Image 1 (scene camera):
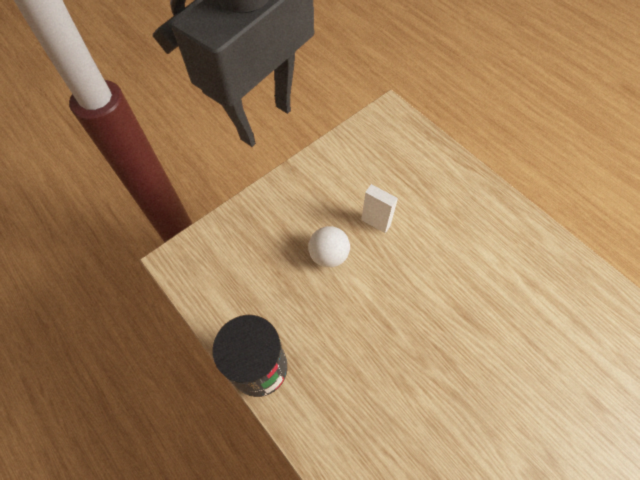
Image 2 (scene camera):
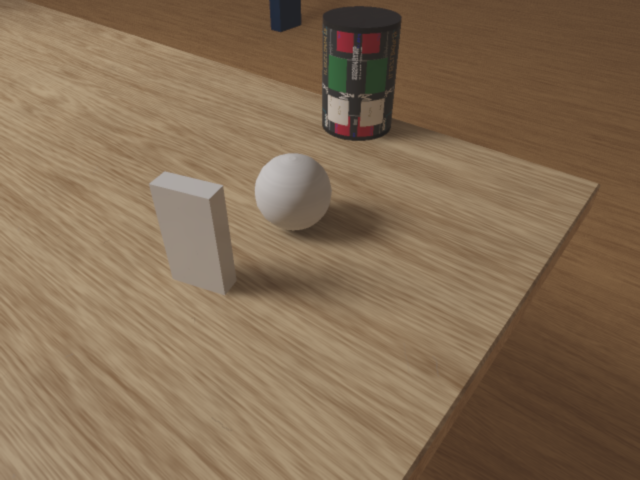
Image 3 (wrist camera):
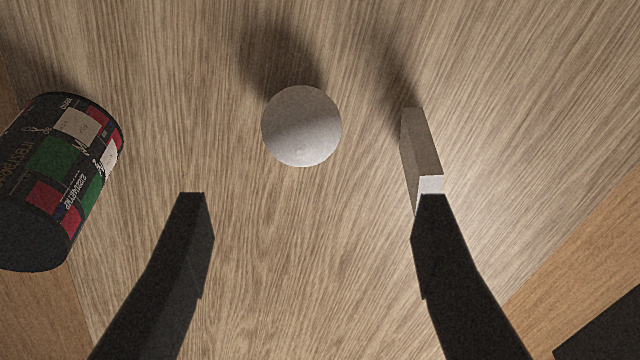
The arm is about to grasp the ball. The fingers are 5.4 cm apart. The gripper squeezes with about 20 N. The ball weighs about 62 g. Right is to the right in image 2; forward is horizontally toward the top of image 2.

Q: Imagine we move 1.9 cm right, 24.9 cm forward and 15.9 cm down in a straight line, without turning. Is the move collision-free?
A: No.
